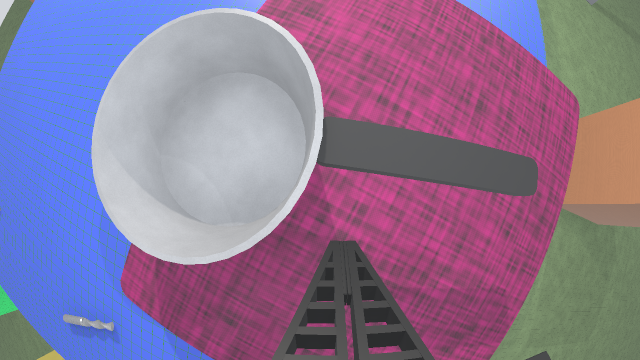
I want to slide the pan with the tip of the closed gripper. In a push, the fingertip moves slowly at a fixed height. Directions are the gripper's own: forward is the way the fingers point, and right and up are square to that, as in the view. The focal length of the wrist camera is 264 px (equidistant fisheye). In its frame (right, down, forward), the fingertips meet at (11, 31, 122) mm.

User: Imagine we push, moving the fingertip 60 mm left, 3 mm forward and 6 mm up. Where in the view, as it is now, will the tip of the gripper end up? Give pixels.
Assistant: (220, 228)

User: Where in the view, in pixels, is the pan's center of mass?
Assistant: (224, 140)

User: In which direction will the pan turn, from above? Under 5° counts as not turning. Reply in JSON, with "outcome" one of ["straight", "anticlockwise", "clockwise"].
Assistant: {"outcome": "clockwise"}

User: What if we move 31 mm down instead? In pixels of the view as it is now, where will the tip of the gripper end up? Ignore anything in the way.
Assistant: (339, 288)
